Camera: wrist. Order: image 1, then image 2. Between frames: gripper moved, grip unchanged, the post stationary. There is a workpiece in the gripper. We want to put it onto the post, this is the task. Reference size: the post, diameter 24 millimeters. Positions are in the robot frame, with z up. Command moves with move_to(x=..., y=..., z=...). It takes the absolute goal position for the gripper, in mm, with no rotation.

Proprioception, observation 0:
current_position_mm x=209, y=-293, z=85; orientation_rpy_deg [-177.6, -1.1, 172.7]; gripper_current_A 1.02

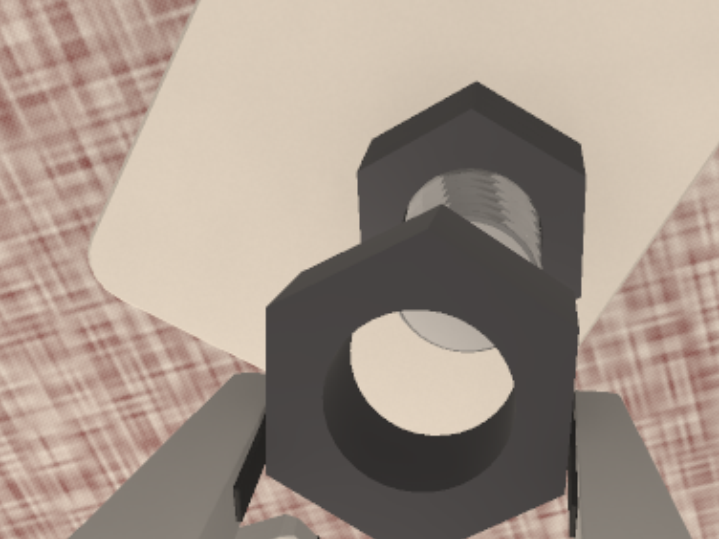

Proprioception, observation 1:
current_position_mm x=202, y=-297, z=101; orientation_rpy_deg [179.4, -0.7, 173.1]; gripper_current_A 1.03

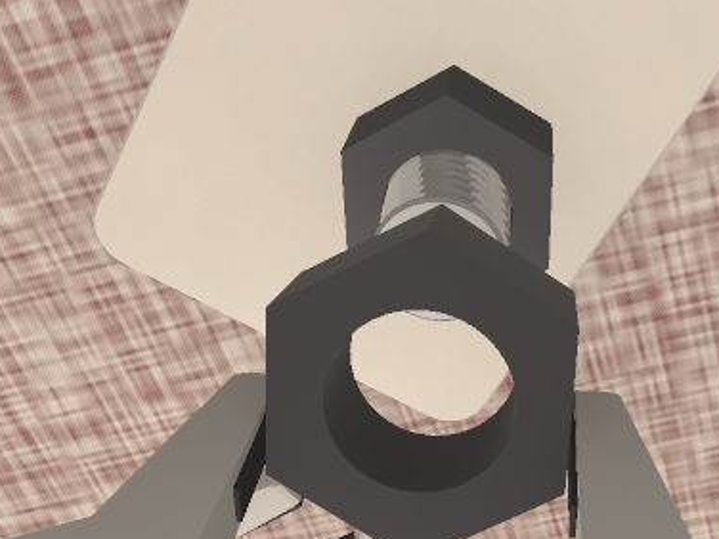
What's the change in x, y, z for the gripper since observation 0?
x=-7, y=-4, z=16
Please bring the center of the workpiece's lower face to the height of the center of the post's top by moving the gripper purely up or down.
move_to(x=202, y=-297, z=70)
